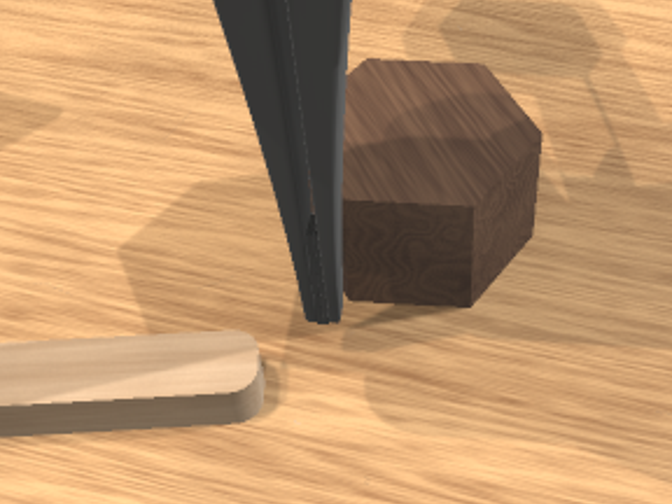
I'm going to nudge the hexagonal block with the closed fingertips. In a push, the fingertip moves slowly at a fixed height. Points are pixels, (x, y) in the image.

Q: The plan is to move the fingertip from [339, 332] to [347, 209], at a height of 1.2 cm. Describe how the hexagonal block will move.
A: It slides, and turns clockwise by about 25° (seen from above).
